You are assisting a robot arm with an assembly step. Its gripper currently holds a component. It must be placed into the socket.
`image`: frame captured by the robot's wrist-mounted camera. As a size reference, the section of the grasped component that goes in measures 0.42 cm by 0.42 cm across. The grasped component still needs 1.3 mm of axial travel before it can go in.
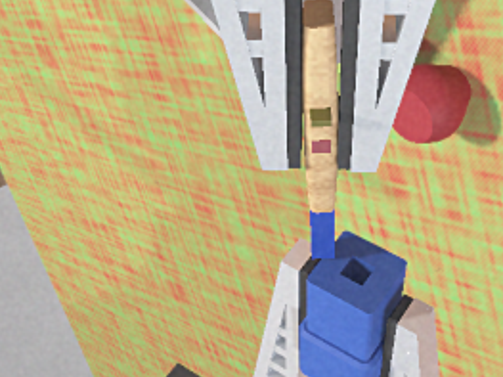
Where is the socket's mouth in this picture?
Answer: [357, 270]

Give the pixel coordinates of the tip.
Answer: [322, 249]

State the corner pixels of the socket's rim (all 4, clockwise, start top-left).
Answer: [353, 255], [375, 267], [362, 286], [339, 273]

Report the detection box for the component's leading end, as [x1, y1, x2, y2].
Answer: [311, 239, 334, 259]

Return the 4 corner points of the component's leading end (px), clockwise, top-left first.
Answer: [311, 240], [333, 239], [334, 258], [311, 259]

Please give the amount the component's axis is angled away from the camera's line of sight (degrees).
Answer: 34.2

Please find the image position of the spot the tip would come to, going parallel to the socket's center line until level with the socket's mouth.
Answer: [322, 253]

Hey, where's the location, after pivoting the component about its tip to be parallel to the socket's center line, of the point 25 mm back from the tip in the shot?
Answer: [325, 157]

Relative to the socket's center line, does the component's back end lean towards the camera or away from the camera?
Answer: towards

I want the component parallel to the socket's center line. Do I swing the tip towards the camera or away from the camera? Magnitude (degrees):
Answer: 1.8° towards

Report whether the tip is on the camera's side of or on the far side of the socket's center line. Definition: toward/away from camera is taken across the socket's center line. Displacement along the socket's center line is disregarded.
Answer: far side

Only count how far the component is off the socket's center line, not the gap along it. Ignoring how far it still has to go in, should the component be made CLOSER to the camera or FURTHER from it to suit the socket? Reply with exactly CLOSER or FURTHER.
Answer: CLOSER

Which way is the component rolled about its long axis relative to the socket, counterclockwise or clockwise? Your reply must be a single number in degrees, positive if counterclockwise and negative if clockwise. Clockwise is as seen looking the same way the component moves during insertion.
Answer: 33.9

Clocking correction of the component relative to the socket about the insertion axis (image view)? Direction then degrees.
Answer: CW 33.9 deg

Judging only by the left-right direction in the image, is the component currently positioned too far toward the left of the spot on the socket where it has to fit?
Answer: Yes

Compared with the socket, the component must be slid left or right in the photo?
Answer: Right

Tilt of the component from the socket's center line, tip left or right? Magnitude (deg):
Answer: 1.5° right

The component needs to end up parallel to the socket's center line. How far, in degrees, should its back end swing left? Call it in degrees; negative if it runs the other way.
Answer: -1.5
